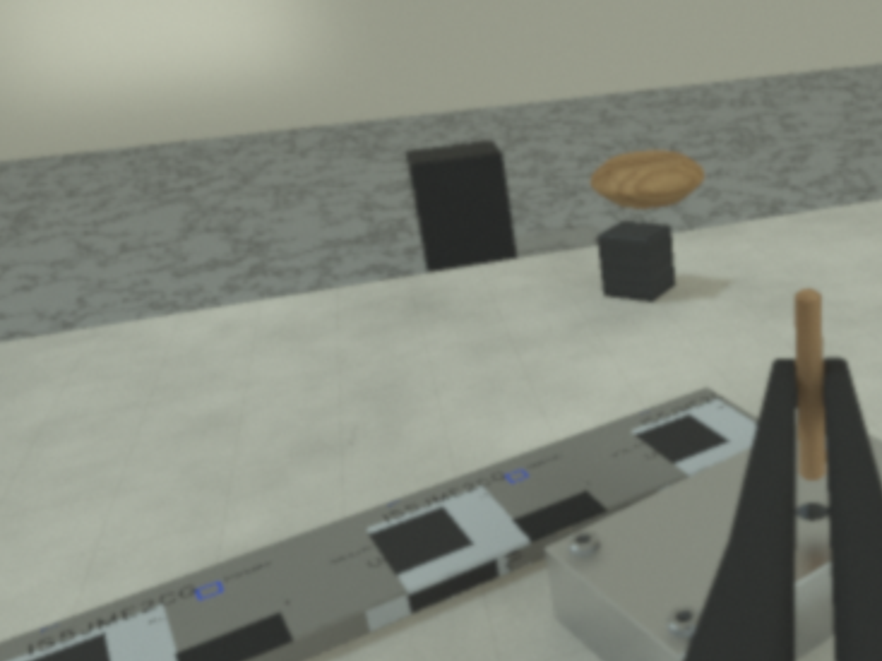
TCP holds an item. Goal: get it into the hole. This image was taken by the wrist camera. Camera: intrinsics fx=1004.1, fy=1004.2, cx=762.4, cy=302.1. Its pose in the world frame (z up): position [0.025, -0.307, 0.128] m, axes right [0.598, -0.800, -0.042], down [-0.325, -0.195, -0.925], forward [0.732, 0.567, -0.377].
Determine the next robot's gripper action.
It's lined up and straight, so guide it straight in.
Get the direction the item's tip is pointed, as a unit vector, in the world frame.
[0.00, 0.00, -1.00]
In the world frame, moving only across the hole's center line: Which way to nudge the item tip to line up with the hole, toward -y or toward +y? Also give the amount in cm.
0.02 cm +y
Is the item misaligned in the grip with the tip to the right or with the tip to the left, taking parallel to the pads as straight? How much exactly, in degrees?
0°
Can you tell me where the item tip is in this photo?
(812, 476)
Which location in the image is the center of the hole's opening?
(812, 511)
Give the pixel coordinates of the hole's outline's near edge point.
(812, 521)
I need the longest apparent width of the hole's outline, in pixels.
33
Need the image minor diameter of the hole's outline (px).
19
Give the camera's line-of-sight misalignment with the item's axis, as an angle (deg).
58
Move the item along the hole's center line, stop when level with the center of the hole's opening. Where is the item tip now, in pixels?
(813, 511)
